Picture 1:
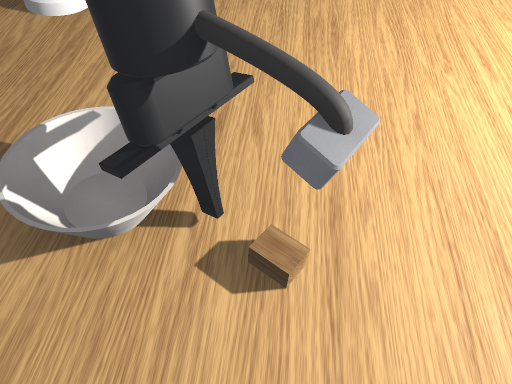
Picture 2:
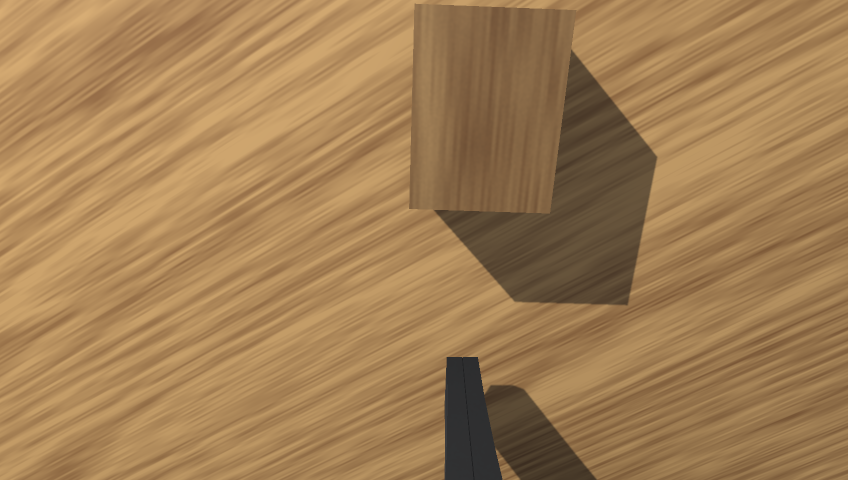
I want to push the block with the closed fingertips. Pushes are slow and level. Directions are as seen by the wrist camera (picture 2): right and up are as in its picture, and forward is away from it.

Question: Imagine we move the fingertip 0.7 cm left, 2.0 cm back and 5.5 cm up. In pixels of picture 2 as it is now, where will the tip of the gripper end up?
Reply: (433, 140)

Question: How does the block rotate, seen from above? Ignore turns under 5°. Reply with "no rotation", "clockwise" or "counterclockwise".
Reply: clockwise

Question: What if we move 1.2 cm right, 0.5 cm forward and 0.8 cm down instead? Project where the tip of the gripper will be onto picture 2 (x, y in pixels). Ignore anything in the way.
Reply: (506, 402)

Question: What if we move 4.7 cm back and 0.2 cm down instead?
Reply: (482, 478)

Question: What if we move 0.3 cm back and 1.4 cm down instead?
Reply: (461, 439)

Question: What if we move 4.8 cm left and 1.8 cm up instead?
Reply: (267, 303)
